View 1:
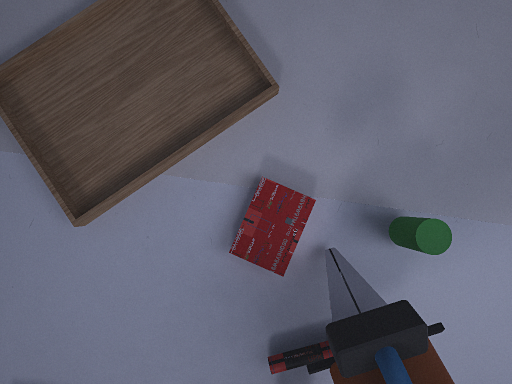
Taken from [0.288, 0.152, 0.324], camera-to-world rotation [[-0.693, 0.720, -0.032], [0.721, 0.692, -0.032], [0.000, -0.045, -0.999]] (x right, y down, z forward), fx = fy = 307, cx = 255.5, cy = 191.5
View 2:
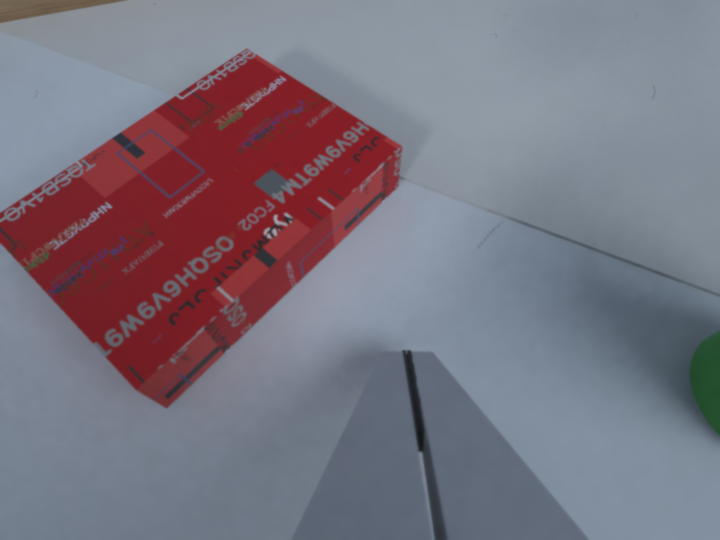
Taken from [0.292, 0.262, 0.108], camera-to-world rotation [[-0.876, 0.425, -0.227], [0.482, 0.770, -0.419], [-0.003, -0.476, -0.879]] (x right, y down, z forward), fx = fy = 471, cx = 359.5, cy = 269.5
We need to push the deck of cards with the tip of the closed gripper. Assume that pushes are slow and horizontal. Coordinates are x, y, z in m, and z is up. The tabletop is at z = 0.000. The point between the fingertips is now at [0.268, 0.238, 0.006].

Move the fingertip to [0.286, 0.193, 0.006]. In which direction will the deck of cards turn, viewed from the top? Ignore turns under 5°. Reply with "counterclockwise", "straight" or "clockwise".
straight
